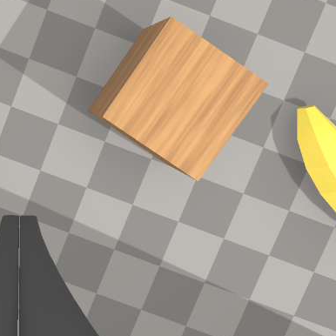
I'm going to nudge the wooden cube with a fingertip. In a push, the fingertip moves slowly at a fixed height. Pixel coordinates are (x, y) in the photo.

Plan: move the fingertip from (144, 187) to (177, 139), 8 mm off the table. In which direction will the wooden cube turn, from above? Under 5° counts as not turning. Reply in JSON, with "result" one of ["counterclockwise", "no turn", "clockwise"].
{"result": "counterclockwise"}
